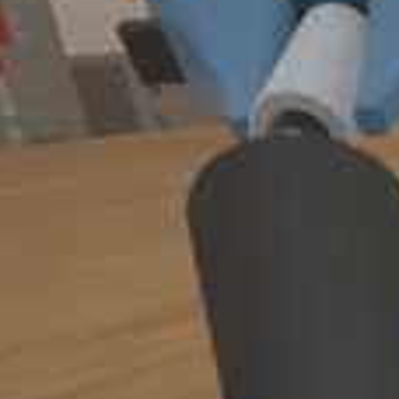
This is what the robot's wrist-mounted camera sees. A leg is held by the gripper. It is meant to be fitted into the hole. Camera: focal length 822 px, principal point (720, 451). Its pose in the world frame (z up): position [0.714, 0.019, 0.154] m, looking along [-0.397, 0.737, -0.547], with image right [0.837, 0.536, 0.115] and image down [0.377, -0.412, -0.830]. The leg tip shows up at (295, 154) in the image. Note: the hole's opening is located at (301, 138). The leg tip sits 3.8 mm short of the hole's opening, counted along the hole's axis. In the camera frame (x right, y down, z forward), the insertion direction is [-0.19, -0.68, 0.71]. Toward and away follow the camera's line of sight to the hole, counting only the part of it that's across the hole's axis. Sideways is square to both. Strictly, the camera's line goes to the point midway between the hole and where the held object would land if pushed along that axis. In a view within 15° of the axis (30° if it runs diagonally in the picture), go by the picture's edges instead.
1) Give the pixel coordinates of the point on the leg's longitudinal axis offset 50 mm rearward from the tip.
(333, 366)
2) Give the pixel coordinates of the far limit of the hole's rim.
(290, 162)
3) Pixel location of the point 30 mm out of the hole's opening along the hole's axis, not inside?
(265, 219)
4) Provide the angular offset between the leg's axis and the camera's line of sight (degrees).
35°
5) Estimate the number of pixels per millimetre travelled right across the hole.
6.7
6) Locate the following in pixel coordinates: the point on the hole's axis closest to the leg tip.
(297, 147)
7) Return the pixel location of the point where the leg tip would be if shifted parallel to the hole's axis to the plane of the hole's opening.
(299, 145)
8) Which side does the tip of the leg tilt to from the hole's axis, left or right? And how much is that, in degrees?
Left, 17°
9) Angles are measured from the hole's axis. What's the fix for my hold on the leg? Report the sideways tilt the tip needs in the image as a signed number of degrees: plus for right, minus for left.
17°
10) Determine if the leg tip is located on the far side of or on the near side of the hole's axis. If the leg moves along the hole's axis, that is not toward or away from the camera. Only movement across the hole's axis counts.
Far side
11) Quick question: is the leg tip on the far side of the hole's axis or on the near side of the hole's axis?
Far side
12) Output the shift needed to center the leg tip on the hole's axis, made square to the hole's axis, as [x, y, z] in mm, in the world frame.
[0.5, 0.2, 1.2]
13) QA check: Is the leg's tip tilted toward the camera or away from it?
The tip is tilted 4° toward the camera.
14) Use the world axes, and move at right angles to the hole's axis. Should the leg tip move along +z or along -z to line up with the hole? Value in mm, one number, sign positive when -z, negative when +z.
-1.2
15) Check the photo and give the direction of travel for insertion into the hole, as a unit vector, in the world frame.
[-0.69, 0.70, 0.15]
